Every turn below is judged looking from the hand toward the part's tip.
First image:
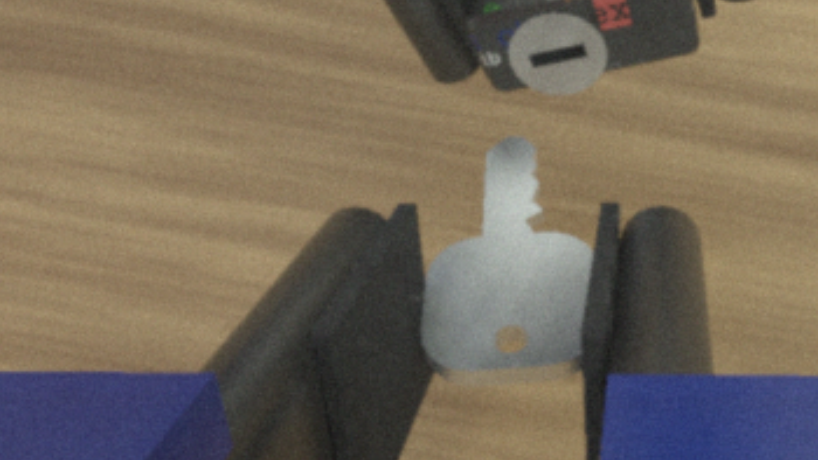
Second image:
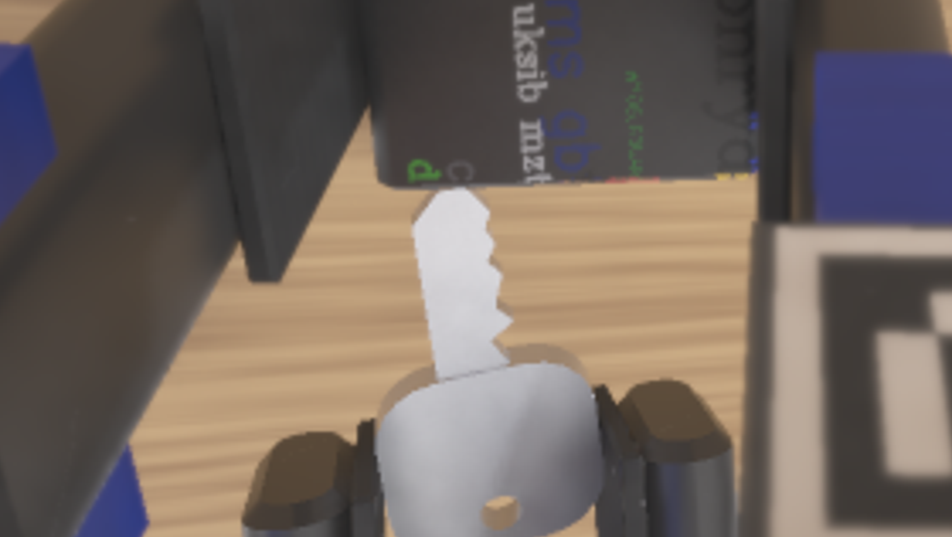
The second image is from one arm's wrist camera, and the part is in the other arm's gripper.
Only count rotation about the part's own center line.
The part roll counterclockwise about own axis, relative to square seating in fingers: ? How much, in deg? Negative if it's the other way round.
0
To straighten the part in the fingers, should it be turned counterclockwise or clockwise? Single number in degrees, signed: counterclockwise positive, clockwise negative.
0
